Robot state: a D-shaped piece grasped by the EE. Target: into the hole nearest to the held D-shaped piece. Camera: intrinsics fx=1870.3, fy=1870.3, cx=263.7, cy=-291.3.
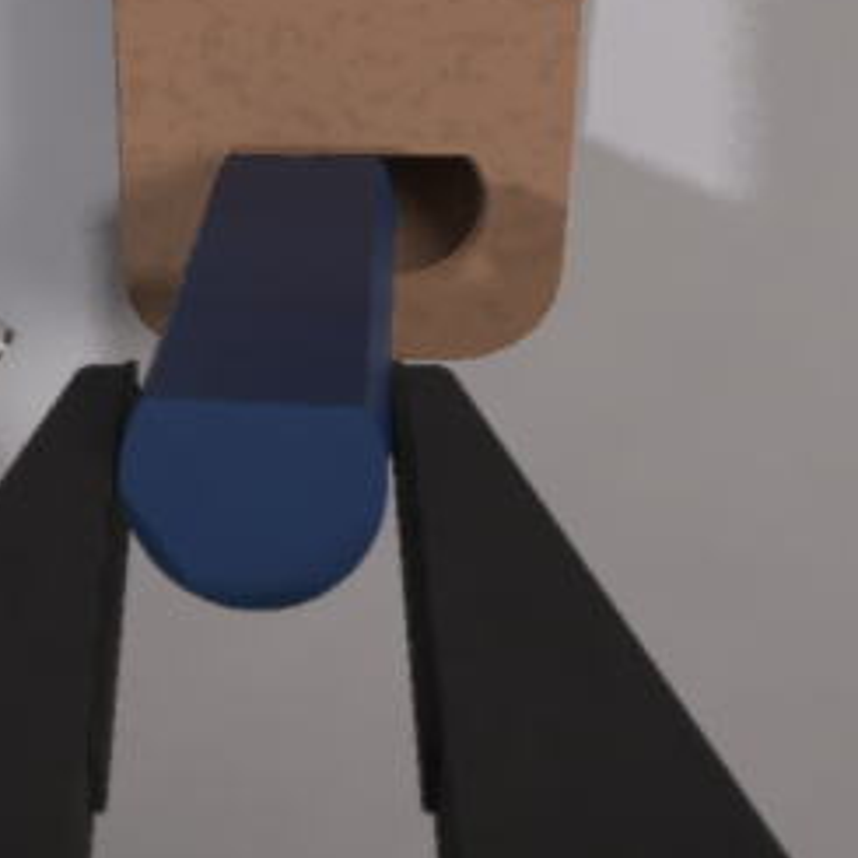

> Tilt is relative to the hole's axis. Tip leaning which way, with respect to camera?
Away from the camera.
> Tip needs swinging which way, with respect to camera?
Toward the camera.
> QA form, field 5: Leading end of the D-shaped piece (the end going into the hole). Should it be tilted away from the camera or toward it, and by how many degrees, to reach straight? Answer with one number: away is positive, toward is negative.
-20°
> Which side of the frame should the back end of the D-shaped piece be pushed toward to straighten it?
Right
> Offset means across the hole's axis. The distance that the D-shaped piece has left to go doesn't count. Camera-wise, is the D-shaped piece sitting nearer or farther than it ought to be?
nearer
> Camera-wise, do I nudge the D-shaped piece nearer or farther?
farther
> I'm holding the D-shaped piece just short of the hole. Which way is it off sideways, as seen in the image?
Left.
